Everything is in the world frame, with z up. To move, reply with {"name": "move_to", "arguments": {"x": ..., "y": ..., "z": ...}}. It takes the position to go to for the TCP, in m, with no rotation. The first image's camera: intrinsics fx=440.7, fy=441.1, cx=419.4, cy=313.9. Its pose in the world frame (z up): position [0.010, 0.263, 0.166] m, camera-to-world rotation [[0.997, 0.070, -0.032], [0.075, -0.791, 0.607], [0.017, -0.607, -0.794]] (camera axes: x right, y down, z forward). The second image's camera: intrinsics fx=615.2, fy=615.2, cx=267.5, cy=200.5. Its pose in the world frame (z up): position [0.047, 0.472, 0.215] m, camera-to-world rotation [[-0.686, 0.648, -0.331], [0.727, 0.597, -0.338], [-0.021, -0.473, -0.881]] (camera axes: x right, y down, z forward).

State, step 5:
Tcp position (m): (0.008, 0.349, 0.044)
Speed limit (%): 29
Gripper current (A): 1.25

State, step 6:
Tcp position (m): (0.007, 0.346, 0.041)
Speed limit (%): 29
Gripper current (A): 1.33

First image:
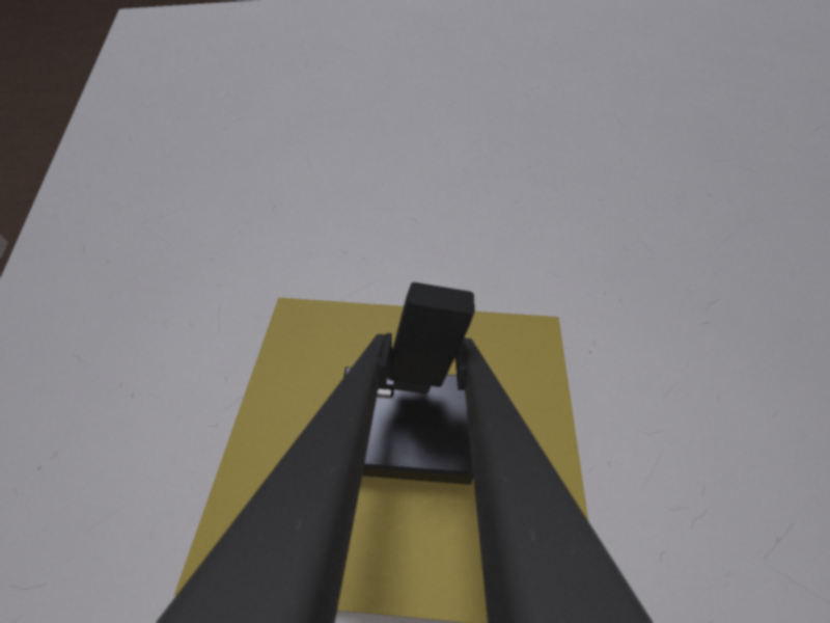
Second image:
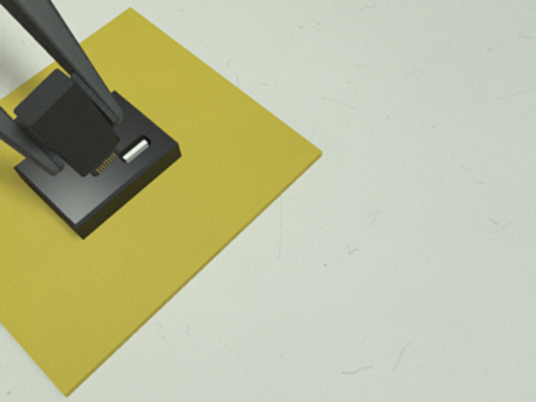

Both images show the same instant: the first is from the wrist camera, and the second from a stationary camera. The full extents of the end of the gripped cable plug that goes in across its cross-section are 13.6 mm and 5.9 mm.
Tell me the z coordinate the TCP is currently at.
0.041
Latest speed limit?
29%
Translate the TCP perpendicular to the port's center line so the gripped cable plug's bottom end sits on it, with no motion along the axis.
{"name": "move_to", "arguments": {"x": -0.006, "y": 0.346, "z": 0.041}}
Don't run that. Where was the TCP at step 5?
(0.008, 0.349, 0.044)
